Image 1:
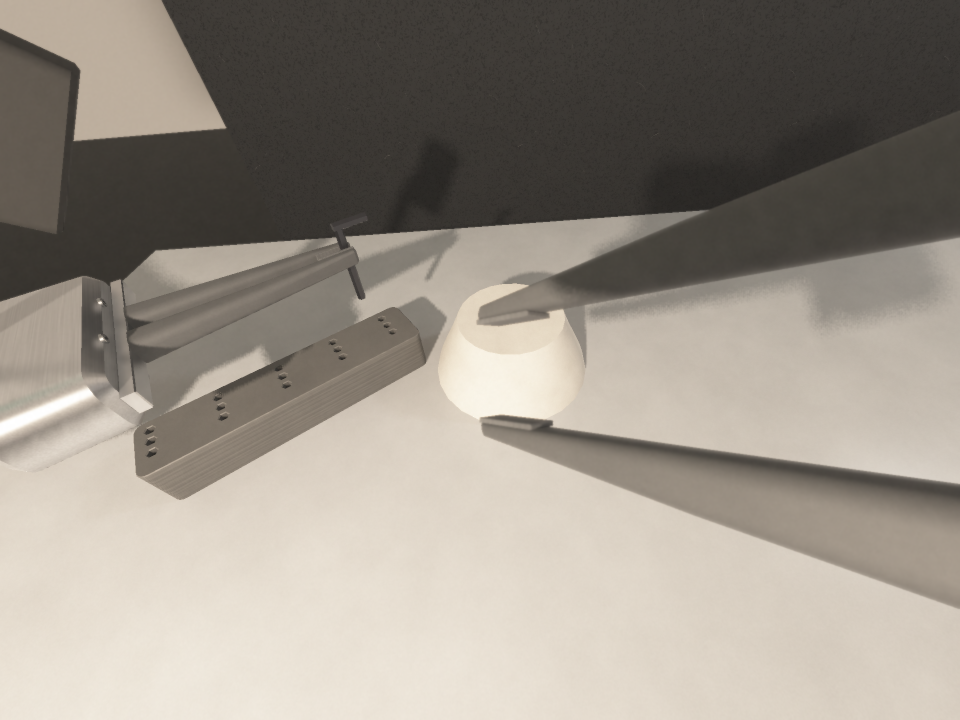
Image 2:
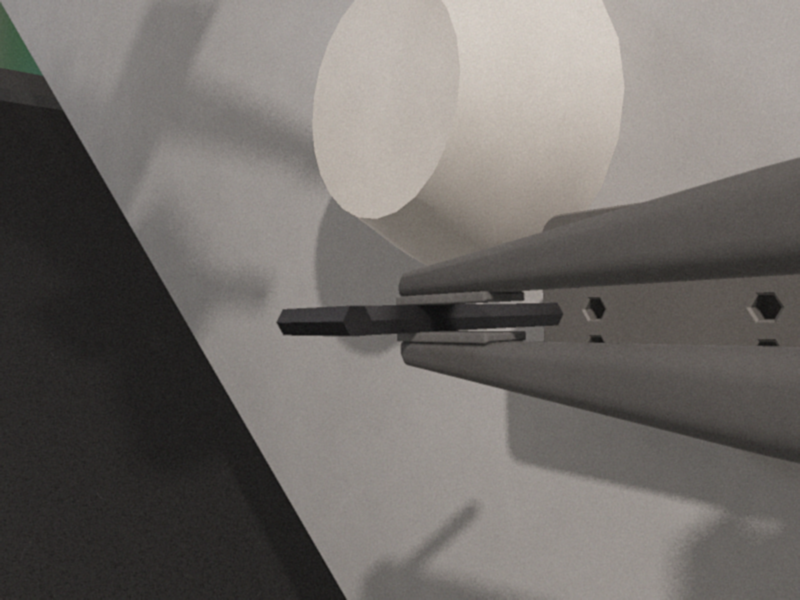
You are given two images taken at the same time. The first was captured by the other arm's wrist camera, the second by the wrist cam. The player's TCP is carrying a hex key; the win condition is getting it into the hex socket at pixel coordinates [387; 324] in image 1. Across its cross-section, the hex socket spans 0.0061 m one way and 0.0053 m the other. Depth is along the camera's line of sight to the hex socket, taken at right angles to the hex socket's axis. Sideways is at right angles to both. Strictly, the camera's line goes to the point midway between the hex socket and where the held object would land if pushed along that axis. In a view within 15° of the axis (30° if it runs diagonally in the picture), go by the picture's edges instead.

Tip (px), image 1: (362, 297)
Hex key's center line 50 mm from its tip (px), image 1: (338, 231)
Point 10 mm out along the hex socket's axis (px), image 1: (383, 315)
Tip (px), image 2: (553, 314)
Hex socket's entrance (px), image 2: (594, 309)
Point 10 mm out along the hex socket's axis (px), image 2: (571, 310)
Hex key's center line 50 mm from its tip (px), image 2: (364, 320)
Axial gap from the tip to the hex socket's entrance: 32 mm
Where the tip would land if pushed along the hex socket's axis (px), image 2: (631, 309)
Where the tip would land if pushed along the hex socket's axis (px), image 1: (374, 330)
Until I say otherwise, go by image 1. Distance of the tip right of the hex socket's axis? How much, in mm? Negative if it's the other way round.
-10
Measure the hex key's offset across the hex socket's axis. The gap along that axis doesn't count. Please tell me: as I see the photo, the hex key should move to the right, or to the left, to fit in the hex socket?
To the right
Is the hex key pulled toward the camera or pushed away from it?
pulled
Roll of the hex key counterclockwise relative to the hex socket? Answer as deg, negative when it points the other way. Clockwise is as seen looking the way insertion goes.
+1
